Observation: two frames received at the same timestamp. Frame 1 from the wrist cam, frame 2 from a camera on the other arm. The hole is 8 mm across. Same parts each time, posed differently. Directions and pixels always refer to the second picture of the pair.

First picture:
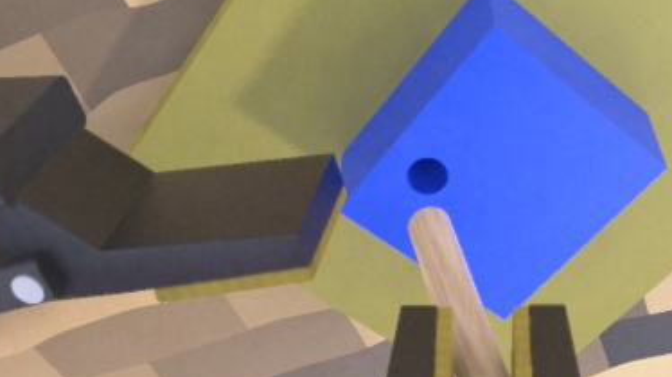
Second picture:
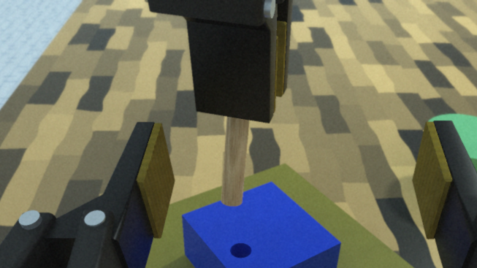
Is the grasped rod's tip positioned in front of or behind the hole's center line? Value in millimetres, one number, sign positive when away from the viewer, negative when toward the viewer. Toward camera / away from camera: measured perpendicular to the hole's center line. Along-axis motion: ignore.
1.1
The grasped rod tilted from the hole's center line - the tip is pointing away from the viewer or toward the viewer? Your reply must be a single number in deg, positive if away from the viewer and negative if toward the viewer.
-9.5
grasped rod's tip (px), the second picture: (231, 201)
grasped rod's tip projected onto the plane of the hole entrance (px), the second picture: (231, 248)
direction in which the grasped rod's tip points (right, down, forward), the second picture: [-0.11, 0.89, 0.44]

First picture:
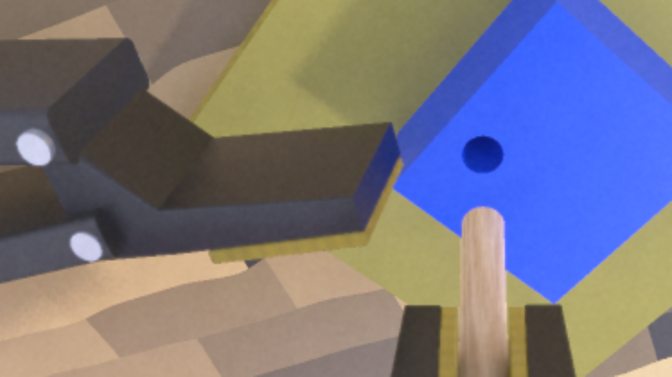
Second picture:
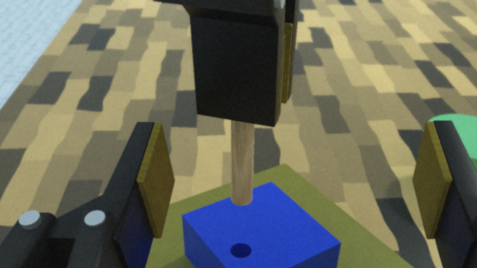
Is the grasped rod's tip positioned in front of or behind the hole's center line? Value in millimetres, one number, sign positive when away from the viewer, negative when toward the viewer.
0.0
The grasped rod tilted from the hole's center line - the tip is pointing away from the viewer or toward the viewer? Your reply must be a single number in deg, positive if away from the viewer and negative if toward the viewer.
0.0
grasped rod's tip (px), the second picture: (241, 199)
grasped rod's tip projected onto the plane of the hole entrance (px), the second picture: (240, 250)
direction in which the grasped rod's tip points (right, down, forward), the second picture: [-0.05, 0.81, 0.59]

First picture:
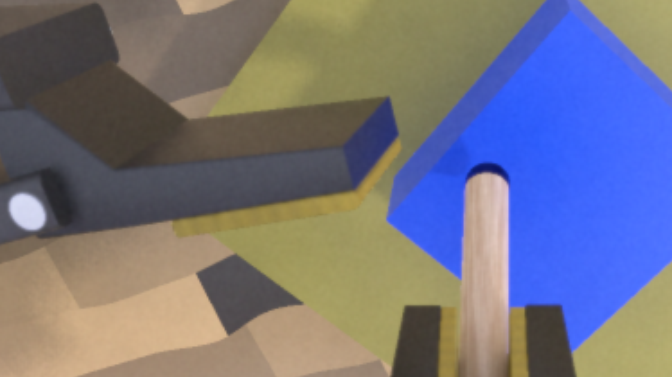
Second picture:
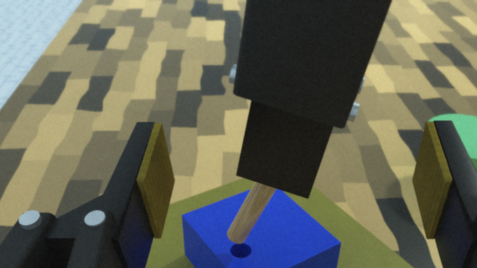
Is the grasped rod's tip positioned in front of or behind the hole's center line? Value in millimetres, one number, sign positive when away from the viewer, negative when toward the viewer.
0.3
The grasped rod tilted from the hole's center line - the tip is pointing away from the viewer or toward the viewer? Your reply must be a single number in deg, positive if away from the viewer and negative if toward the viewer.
7.4
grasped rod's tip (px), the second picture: (236, 235)
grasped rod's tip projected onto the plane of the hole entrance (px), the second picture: (236, 249)
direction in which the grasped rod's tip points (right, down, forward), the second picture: [-0.40, 0.67, 0.62]
